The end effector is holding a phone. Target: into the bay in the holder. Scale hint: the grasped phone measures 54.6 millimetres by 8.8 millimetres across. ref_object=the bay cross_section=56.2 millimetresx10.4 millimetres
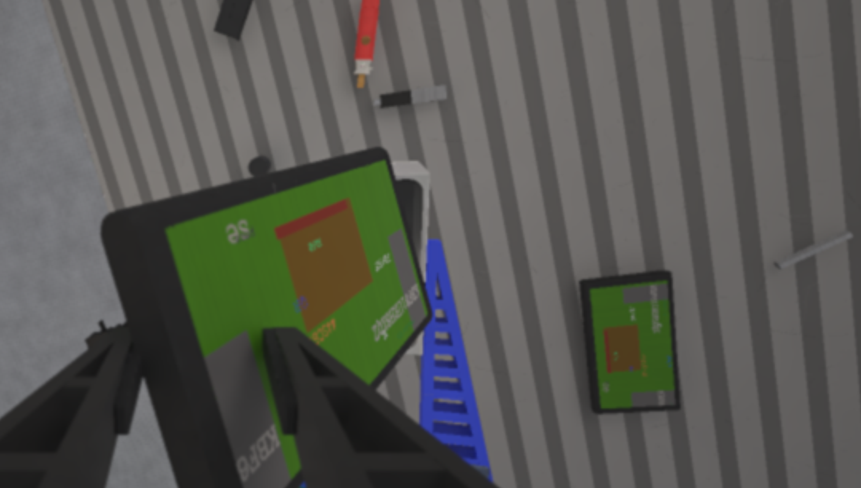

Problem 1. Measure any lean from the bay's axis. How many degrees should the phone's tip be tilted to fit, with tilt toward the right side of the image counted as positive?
-20°
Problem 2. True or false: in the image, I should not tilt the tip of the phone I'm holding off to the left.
False
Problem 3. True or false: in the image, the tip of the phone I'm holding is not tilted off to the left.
True
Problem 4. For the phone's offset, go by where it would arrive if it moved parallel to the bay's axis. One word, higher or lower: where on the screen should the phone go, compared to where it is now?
lower
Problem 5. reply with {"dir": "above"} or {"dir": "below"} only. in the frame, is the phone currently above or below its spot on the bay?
{"dir": "above"}
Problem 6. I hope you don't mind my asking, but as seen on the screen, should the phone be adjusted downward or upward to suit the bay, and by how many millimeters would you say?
Downward, 11.9 mm
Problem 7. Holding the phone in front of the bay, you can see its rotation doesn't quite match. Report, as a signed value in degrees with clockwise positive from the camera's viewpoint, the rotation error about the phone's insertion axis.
-17 degrees
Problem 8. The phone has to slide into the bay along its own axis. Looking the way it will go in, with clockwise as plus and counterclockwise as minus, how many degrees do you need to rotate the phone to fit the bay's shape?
+17°
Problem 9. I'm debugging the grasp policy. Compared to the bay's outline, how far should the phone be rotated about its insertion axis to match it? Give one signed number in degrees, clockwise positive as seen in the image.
17°
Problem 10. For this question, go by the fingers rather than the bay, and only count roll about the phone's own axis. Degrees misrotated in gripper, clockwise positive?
-21°
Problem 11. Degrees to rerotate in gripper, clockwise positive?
+21°
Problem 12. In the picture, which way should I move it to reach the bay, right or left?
right
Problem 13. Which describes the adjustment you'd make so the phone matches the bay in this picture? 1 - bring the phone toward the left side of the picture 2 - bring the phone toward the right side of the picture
2
